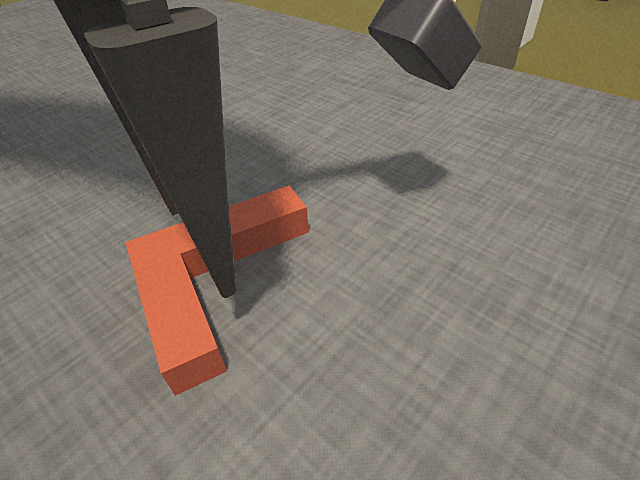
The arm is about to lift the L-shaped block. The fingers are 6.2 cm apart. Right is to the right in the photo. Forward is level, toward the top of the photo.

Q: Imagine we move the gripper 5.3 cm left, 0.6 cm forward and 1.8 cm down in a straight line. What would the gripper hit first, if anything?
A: The L-shaped block
